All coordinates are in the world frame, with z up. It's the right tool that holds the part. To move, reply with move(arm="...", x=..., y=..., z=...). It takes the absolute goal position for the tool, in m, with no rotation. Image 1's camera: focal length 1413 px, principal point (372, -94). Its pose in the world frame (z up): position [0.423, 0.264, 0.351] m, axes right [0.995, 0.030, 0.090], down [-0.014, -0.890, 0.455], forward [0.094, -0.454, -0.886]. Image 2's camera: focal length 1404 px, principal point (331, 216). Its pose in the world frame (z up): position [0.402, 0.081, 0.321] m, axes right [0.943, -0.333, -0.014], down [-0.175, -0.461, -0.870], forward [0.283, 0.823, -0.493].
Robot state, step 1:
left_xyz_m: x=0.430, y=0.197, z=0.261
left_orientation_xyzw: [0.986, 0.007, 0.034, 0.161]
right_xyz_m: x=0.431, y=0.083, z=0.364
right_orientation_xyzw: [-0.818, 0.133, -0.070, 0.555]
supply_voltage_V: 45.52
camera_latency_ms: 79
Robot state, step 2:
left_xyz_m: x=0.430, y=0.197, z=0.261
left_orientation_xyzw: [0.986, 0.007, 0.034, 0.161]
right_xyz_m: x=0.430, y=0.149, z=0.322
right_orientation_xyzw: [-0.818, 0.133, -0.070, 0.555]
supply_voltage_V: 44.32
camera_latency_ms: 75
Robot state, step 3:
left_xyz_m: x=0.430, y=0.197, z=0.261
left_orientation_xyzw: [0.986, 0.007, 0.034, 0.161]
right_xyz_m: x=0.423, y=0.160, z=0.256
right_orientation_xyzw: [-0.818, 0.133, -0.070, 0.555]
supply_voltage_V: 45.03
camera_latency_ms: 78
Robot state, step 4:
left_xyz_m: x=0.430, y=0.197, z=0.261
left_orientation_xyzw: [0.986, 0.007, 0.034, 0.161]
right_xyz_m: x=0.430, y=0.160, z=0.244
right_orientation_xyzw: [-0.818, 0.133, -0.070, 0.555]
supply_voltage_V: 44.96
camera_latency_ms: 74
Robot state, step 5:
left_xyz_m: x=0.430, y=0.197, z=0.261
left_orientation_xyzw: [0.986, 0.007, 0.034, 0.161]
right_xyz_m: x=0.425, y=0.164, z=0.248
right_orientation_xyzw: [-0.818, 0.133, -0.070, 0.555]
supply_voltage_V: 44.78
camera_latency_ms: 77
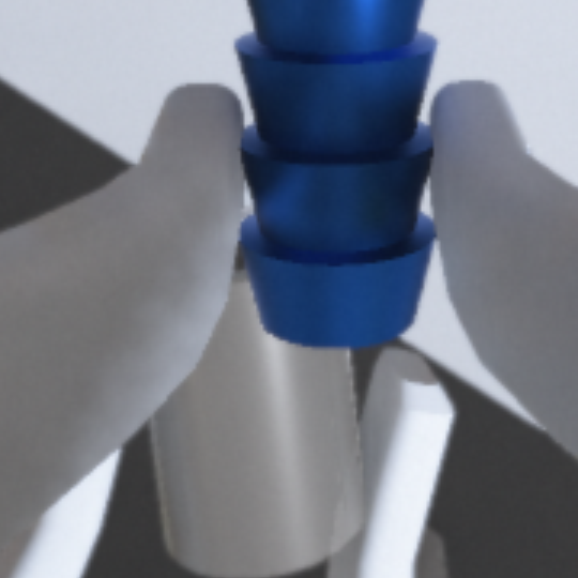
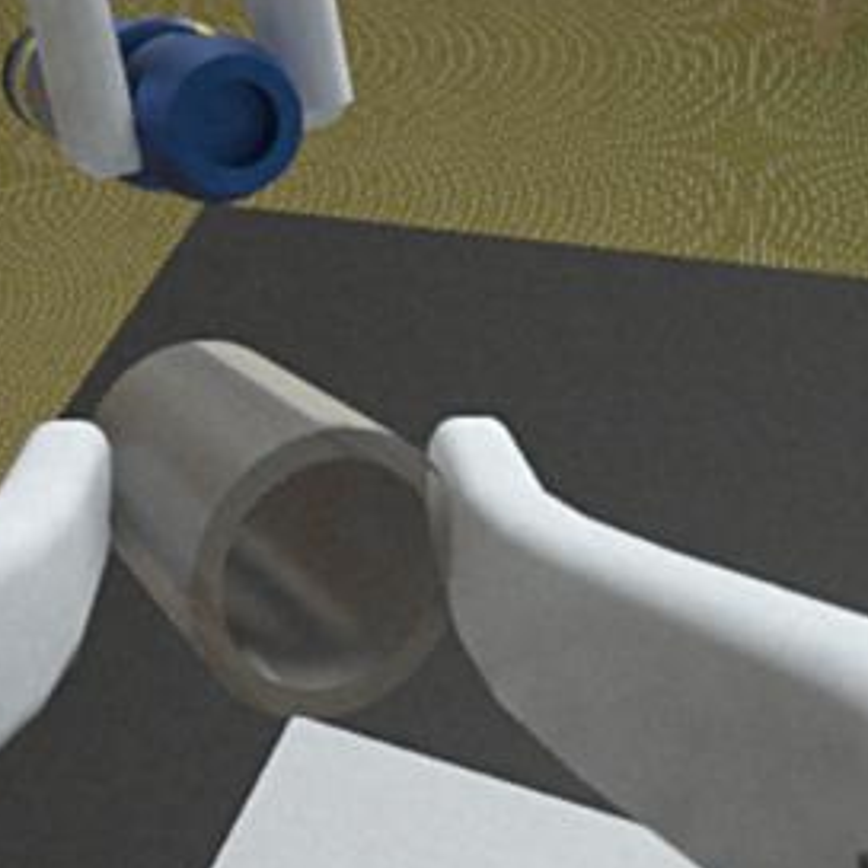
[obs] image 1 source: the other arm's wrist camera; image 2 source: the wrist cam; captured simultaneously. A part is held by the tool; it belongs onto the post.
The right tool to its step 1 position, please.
move(arm="right", x=0.431, y=0.083, z=0.364)
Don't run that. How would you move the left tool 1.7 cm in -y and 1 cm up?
move(arm="left", x=0.430, y=0.180, z=0.271)
